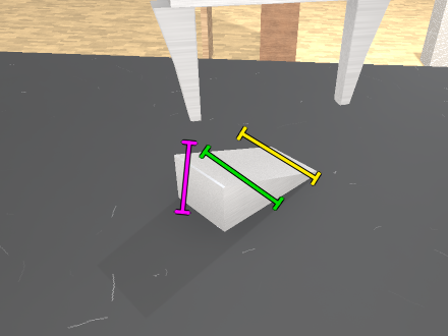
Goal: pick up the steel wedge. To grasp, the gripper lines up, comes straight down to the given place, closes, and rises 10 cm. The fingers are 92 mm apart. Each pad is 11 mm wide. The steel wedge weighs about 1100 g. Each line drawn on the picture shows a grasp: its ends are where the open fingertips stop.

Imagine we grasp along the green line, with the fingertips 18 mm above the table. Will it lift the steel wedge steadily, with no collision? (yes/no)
yes
